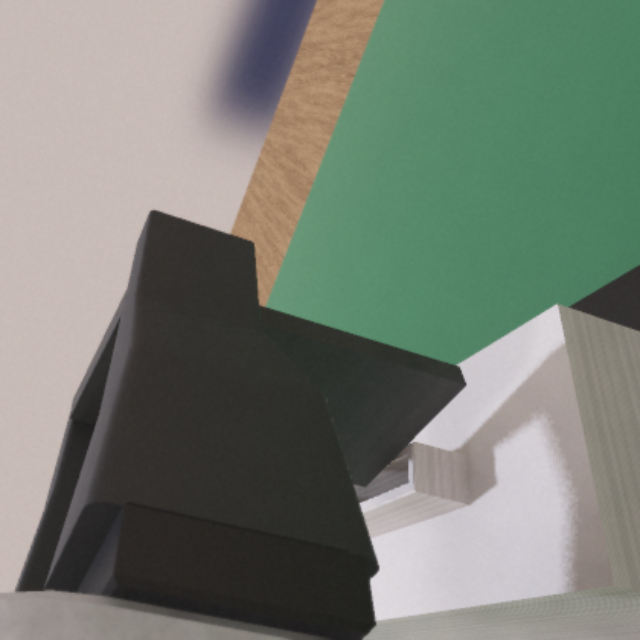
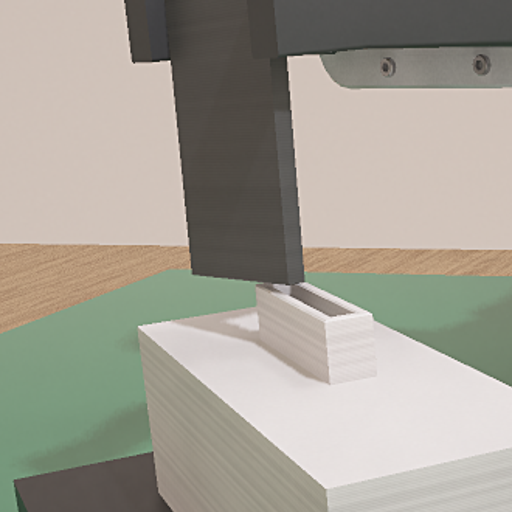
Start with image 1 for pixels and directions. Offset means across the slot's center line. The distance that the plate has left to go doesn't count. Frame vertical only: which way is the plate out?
Toward the top
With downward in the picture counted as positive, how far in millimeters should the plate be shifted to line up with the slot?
+14.5 mm
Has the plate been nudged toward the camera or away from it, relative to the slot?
Toward it
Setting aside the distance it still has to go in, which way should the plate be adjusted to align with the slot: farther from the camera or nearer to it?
Farther
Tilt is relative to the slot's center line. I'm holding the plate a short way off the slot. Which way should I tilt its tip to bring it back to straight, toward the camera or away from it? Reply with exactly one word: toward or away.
toward
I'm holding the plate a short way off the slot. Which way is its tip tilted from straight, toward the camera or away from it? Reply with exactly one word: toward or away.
away
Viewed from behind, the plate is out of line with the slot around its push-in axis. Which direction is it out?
Counterclockwise
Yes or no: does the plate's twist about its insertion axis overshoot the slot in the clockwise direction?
No
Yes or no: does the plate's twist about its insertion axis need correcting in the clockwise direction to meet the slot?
Yes
